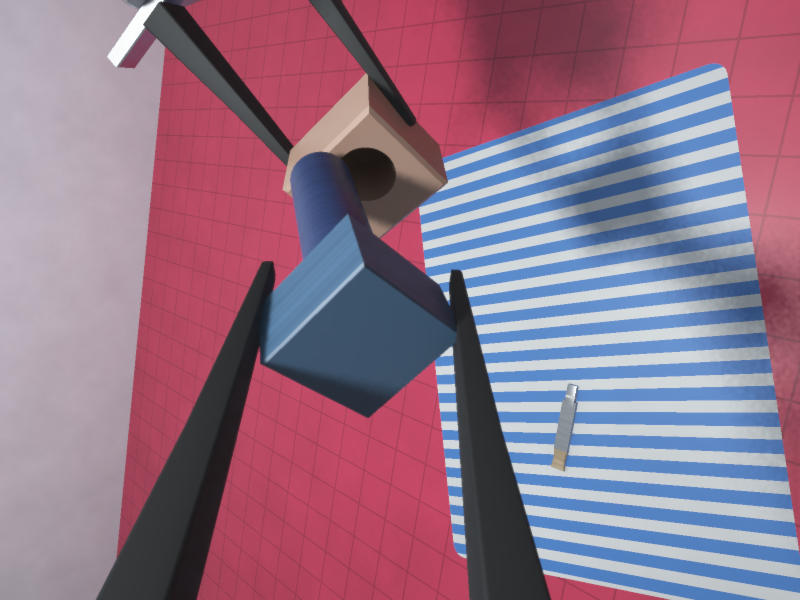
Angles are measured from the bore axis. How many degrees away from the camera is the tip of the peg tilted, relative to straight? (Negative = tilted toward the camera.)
6°
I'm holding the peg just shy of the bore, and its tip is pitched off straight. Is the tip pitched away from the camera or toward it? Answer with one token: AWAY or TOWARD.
AWAY
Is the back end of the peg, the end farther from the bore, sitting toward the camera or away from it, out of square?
Toward the camera
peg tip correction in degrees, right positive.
9
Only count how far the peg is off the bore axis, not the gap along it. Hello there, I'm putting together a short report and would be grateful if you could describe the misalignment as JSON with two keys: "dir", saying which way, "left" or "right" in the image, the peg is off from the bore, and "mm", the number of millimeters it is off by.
{"dir": "left", "mm": 15}
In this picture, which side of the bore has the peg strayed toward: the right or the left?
It has strayed toward the left.
